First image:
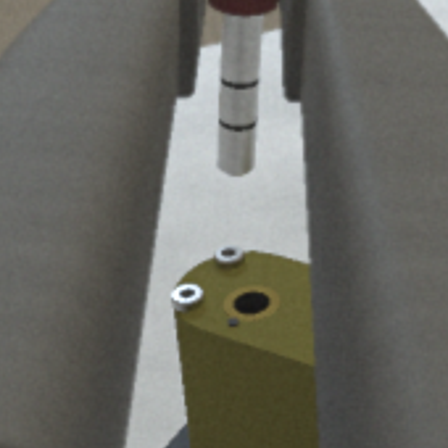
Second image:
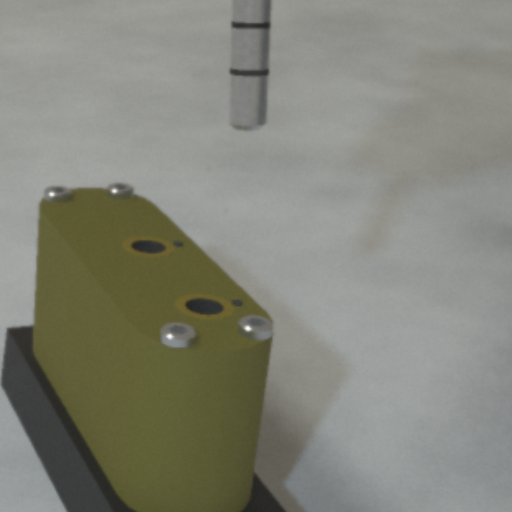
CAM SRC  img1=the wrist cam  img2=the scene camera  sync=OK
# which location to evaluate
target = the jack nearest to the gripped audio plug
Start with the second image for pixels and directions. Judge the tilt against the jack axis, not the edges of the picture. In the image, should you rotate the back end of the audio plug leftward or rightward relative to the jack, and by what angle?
Rightward, 4.7°
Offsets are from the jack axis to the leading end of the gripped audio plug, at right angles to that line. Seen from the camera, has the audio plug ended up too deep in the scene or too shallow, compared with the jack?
Too deep
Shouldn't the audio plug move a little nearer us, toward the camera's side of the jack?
Yes
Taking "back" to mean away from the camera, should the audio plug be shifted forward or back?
forward
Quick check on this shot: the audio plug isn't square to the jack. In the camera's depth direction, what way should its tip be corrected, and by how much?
Away from the camera, 6.2°
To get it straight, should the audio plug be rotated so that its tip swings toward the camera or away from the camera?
Away from the camera
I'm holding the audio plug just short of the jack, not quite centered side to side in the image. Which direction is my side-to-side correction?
Leftward.
